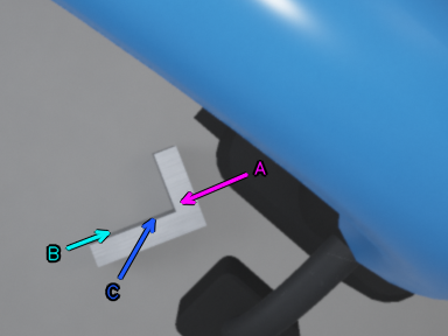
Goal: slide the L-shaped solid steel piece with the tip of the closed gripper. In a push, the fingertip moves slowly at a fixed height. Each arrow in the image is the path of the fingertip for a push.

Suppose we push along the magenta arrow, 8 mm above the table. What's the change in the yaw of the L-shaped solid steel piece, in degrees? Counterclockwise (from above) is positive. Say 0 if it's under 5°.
0
